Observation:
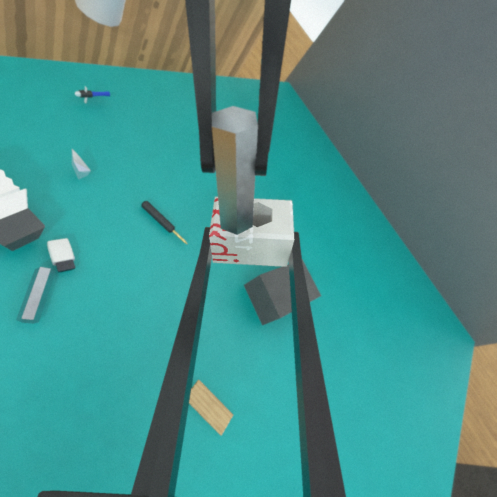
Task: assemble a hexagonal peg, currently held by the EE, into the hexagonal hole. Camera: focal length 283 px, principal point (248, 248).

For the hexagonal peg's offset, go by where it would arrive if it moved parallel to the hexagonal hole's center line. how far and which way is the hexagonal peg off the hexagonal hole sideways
9.6 mm left

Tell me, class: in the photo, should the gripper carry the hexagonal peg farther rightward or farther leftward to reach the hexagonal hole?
It should carry it farther rightward.

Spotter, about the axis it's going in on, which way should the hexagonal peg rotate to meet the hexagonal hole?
Clockwise

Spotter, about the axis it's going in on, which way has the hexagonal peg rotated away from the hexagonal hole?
Counterclockwise

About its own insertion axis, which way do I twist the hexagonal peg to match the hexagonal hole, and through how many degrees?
Clockwise, through 7 degrees.

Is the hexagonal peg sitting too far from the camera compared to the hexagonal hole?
No

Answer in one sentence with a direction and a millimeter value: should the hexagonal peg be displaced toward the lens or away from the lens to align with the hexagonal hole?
It should be displaced 11.2 mm away from the lens.

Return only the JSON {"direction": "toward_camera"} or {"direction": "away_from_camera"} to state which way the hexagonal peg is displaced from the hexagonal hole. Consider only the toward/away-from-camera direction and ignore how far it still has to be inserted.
{"direction": "toward_camera"}

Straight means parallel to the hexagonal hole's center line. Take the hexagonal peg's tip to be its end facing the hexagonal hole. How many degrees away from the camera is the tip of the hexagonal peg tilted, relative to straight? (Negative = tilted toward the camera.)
-2°

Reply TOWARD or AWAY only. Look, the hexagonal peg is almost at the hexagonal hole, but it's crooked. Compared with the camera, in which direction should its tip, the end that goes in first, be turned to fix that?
AWAY

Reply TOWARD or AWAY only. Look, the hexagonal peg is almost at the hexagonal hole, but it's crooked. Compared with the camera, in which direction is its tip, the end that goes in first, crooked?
TOWARD
